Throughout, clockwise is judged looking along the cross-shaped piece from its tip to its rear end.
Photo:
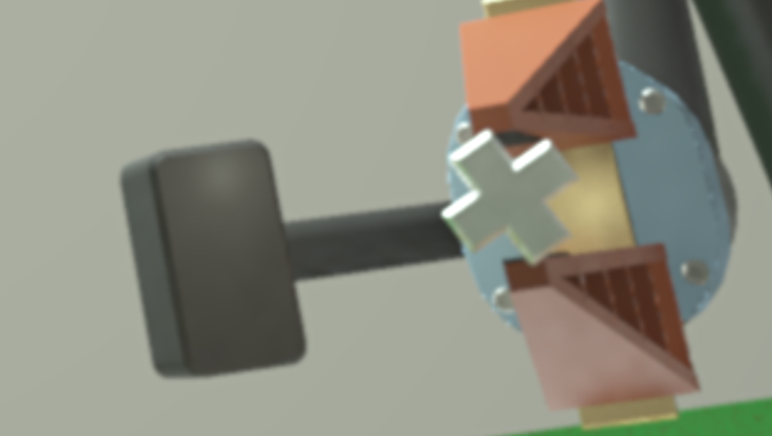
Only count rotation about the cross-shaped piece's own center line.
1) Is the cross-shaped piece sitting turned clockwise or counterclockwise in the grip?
counterclockwise
